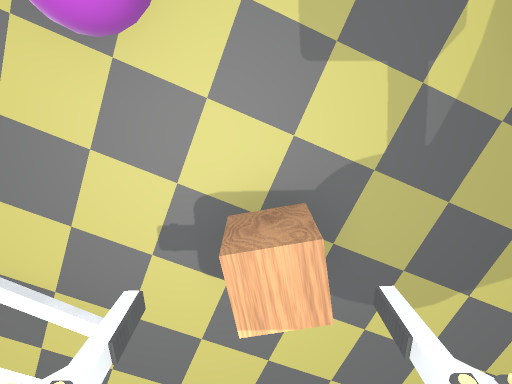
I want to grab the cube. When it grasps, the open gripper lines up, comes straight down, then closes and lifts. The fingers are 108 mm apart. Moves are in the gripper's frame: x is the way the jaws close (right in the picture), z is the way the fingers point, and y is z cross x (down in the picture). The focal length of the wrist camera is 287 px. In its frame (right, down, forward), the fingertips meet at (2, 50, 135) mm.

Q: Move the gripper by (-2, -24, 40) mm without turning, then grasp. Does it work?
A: No

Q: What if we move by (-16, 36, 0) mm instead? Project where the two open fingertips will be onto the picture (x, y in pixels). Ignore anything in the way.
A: (123, 360) and (335, 356)

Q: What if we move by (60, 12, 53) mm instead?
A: (267, 259) and (430, 256)

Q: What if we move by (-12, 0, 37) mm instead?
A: (146, 258) and (328, 254)

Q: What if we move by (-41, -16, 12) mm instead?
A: (64, 257) and (284, 253)
